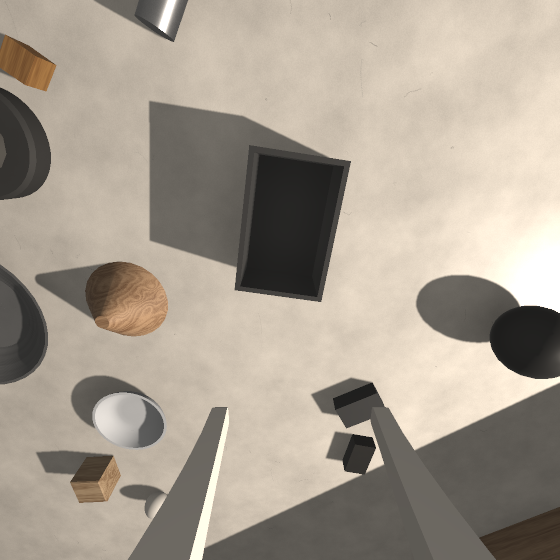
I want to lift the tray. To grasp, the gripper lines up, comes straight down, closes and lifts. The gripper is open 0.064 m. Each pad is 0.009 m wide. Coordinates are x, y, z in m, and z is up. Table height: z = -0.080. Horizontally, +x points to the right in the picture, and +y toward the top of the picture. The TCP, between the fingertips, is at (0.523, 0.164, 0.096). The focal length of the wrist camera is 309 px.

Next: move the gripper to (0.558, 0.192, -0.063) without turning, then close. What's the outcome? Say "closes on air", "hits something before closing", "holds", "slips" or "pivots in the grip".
holds
